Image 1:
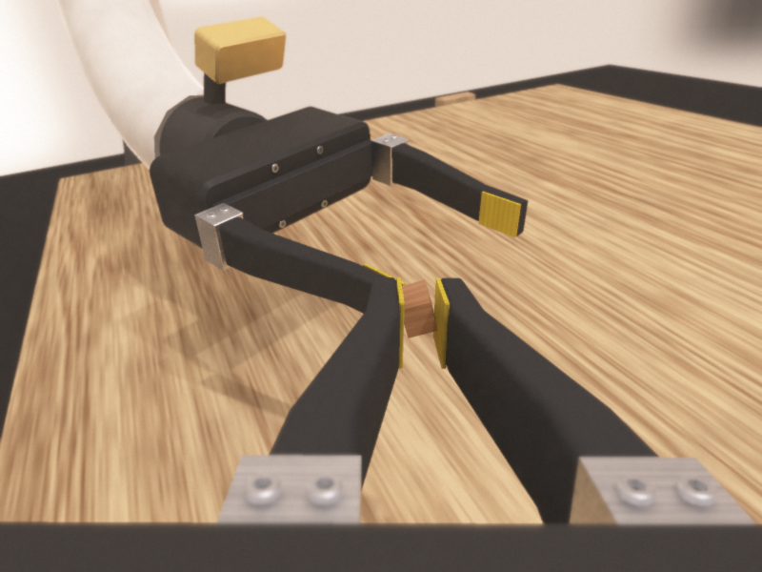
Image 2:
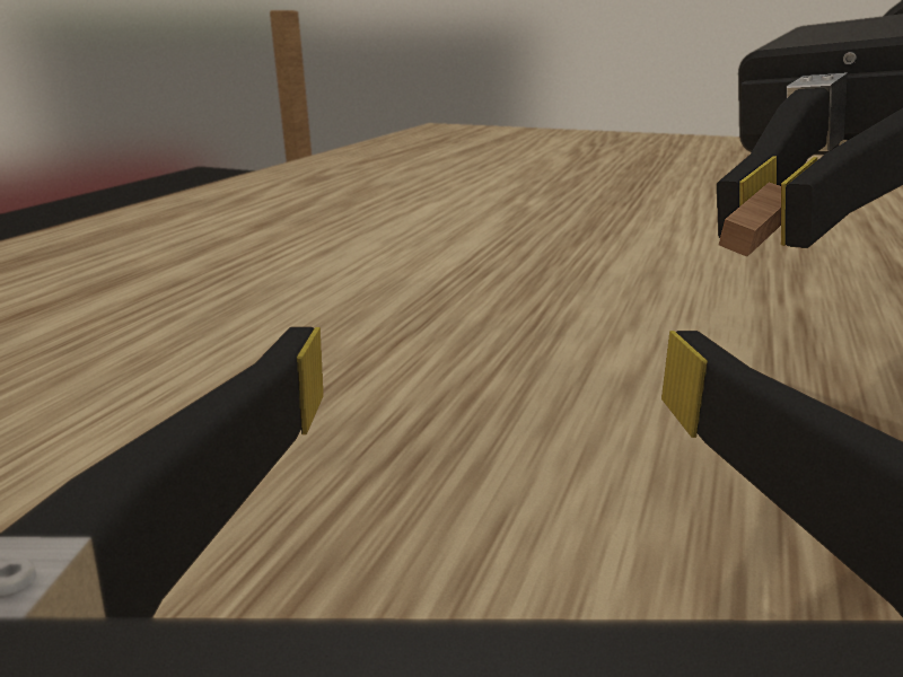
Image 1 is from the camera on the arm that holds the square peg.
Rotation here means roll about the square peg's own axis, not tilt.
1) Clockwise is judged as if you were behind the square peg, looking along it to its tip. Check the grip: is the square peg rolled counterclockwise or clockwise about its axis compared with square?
counterclockwise
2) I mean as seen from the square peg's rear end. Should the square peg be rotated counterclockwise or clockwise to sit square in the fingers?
clockwise
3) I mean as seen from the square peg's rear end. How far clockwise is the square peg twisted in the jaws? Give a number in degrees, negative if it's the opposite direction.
-17
